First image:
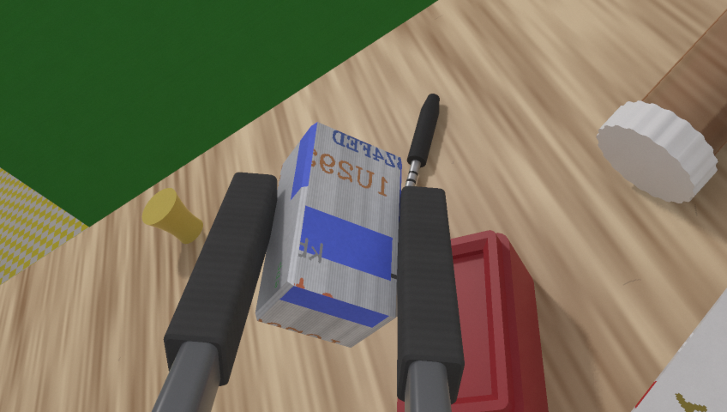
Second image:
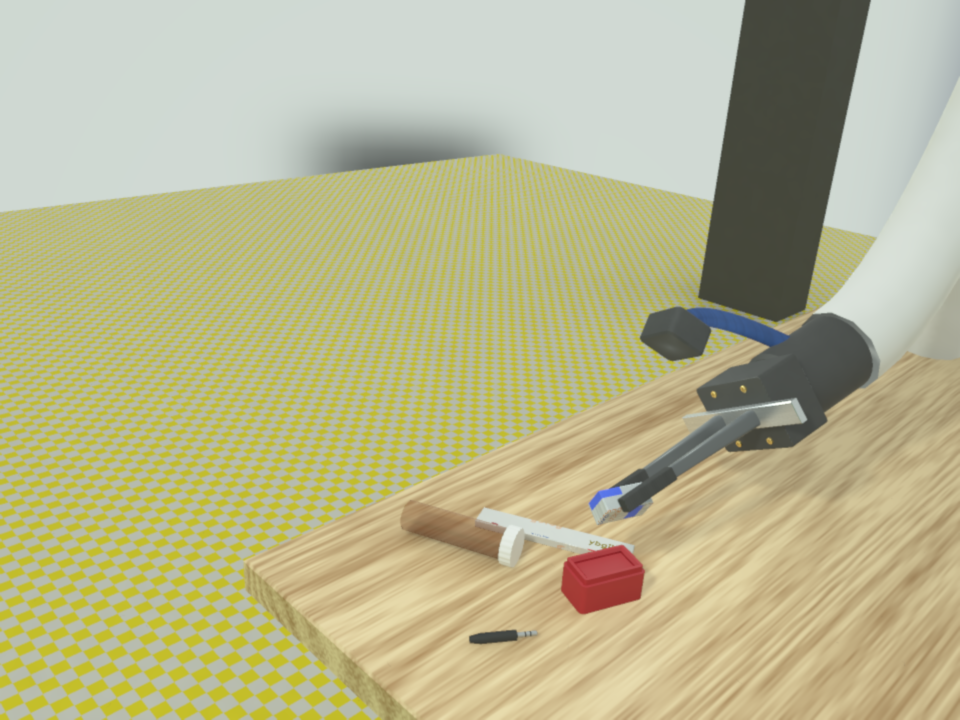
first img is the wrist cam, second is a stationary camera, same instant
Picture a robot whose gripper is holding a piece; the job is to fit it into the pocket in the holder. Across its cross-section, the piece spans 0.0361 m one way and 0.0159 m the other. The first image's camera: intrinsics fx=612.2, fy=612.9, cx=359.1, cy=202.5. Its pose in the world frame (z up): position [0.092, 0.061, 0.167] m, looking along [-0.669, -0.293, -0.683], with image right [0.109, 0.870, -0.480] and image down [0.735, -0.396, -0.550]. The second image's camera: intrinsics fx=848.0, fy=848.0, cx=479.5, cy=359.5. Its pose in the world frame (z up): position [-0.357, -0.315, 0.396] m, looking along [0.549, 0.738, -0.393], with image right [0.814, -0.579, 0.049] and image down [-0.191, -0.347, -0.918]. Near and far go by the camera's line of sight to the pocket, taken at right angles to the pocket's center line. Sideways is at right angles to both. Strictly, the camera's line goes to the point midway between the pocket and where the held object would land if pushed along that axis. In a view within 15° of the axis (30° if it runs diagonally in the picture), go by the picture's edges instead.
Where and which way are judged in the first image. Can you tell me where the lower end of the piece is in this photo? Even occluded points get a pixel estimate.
(380, 250)

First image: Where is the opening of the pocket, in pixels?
(448, 319)

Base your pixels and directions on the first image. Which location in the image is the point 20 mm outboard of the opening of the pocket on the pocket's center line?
(415, 281)

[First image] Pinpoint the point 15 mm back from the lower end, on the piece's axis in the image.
(312, 225)

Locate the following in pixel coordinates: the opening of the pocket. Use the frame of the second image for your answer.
(604, 561)

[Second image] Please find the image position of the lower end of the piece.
(614, 510)

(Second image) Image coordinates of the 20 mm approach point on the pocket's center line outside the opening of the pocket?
(608, 537)

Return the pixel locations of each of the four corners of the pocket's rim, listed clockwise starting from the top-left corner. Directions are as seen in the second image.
(574, 559), (621, 548), (635, 563), (587, 575)

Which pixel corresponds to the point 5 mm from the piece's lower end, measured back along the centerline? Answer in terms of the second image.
(617, 507)

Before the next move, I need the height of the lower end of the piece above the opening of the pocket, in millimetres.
40.4 mm

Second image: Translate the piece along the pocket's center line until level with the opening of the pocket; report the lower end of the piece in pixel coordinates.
(608, 558)

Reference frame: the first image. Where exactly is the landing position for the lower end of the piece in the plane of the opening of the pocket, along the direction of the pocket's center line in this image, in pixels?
(456, 332)

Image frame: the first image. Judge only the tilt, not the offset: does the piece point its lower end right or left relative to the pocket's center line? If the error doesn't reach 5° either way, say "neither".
right

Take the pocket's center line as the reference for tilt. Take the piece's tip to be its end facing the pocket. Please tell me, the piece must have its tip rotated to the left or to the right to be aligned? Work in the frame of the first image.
To the left.

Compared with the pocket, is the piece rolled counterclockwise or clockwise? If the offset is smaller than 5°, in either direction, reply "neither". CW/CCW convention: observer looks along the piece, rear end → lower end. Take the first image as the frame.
neither

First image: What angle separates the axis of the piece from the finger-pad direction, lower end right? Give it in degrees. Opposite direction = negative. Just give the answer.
63.0

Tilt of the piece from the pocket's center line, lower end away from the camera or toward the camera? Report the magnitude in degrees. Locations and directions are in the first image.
toward, 20.3°

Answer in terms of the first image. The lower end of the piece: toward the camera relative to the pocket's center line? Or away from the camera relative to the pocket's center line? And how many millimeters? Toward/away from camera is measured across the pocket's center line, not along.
toward, 4.4 mm

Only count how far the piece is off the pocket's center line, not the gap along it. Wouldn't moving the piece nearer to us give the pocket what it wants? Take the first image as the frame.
No

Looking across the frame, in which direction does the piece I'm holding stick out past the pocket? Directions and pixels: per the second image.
To the right.

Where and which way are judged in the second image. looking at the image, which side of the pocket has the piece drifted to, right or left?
right
